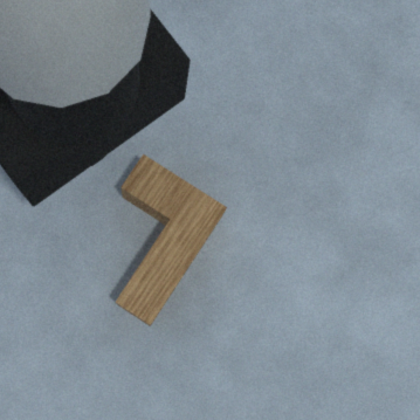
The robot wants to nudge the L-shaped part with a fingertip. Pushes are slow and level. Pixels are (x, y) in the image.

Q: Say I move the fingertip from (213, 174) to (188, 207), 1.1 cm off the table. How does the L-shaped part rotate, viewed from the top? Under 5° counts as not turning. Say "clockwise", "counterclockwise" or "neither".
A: neither
